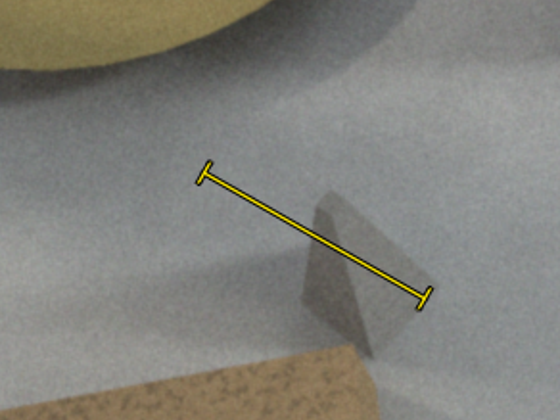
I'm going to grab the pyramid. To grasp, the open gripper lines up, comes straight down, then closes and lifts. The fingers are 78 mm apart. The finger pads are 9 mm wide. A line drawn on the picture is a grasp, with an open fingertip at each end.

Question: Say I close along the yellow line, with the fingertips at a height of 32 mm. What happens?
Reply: It's held firmly, and lifts cleanly.
